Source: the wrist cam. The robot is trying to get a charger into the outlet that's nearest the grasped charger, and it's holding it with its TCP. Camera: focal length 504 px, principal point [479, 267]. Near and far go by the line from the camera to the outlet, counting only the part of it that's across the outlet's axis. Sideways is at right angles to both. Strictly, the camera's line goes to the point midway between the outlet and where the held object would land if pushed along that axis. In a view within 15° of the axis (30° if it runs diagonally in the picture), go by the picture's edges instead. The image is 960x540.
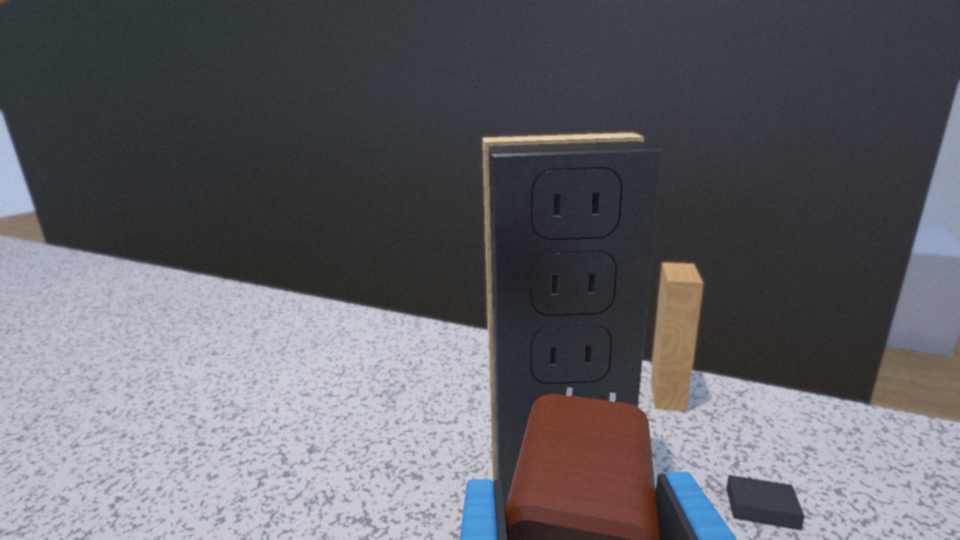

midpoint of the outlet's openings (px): [570, 355]
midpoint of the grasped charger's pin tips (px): [590, 398]
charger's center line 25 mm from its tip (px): [586, 453]
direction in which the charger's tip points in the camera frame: [0.25, -0.34, 0.91]
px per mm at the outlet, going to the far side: 2.4
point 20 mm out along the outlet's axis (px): [583, 386]
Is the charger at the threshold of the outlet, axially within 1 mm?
no
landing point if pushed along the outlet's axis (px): [571, 349]
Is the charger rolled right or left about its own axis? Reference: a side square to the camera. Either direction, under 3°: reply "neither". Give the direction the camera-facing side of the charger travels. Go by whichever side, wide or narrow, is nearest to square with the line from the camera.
neither
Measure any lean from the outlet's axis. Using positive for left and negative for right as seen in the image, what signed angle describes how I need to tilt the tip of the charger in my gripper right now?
15°
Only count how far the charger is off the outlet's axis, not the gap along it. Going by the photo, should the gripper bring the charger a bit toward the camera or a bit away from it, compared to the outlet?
A bit away from the camera, 2.2 mm.
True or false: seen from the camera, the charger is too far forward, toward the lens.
True
